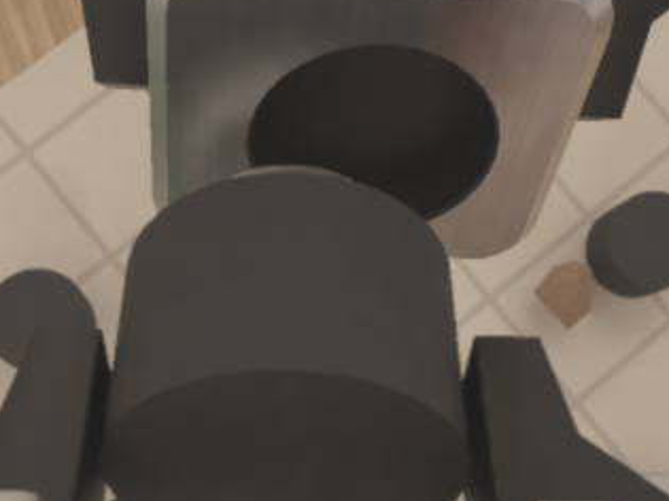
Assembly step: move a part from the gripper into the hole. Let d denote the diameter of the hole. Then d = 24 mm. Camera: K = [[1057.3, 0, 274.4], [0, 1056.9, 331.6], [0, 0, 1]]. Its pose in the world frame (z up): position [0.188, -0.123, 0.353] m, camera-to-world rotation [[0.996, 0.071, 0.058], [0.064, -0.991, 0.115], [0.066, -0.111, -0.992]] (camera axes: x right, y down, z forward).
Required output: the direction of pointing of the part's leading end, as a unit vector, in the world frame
[0.00, 0.86, -0.51]
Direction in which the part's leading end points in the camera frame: [0.02, -0.80, 0.60]
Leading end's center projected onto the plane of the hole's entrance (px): (289, 210)
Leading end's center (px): (289, 240)
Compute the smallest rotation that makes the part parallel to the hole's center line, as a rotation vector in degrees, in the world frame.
[0, 0, 0]
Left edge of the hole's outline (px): (251, 150)
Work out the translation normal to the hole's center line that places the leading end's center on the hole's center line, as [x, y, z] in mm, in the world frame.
[7.2, 5.0, 8.4]
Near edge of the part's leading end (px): (284, 165)
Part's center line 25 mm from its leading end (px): (285, 449)
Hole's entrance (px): (372, 147)
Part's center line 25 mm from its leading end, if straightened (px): (285, 449)
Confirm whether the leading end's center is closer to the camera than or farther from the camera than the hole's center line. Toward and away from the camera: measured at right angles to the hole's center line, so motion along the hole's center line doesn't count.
Farther
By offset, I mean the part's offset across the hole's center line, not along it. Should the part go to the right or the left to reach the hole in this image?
The right
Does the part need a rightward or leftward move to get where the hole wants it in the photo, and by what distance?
Rightward, 8.5 mm
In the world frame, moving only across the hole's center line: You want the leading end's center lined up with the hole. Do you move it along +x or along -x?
+x
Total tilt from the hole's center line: 0°
